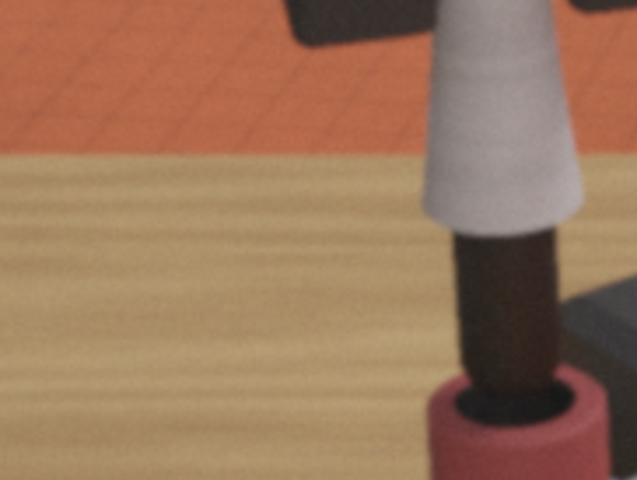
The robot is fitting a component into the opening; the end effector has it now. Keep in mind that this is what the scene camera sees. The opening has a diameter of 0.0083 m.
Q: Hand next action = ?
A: It's lined up and straight, so slide it straight in.
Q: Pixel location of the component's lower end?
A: (512, 379)
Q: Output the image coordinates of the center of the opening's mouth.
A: (515, 399)
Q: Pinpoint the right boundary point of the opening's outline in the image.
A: (573, 396)
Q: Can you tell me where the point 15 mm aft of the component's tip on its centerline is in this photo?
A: (501, 188)
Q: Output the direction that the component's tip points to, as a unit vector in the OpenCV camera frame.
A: [0.03, 0.93, 0.37]
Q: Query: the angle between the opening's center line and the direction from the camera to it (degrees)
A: 62.5
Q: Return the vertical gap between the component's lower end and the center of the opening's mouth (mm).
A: 1.5
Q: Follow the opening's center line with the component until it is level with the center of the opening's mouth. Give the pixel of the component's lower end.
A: (513, 398)
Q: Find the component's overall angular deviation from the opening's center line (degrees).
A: 0.1
